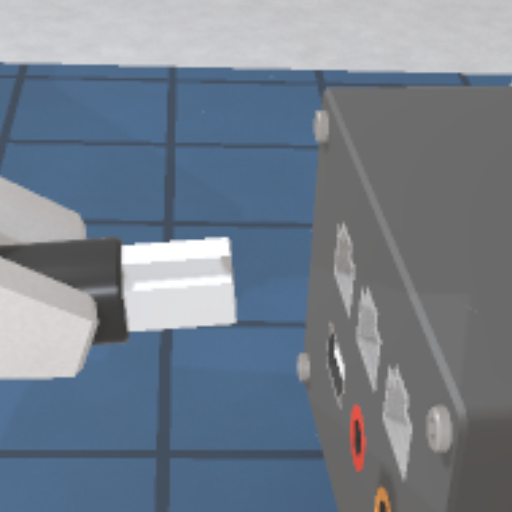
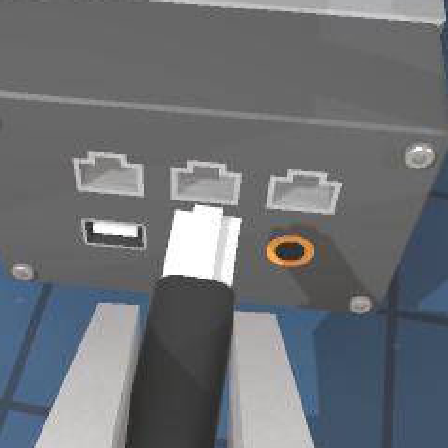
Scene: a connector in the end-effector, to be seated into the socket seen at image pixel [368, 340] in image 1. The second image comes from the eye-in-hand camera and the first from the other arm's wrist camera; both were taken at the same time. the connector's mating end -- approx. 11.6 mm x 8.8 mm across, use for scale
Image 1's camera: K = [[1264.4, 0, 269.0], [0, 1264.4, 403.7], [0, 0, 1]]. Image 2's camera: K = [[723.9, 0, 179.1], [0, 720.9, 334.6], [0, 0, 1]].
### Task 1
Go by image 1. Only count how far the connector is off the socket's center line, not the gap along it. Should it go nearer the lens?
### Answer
No
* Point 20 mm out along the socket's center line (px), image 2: [195, 261]

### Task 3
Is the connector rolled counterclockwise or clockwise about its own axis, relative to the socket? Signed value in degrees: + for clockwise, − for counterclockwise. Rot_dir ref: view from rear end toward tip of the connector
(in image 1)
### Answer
1
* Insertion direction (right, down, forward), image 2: [0.11, -0.84, 0.53]
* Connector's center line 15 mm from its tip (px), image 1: [125, 289]
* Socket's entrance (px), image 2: [205, 186]
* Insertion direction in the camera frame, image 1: [0.99, -0.04, 0.13]
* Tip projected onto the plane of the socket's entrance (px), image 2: [217, 144]
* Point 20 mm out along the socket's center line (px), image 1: [233, 344]

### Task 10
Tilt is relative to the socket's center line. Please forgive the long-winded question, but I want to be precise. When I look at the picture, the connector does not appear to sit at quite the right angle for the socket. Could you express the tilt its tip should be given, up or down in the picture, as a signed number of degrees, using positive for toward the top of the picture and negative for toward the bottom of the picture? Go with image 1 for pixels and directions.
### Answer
-3°

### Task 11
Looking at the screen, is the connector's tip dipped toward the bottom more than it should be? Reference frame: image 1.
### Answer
No
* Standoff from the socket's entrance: 20.7 mm
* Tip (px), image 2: [207, 224]

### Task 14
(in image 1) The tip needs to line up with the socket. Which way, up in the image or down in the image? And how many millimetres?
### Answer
Down, 9.1 mm
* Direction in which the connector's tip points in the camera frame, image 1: [1.00, -0.08, 0.04]
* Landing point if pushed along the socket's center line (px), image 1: [378, 276]
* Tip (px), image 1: [233, 280]

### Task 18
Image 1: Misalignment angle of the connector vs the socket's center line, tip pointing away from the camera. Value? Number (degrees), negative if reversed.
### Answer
-5

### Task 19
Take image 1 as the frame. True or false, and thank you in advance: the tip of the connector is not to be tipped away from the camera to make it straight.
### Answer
False
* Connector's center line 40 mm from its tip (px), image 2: [170, 432]
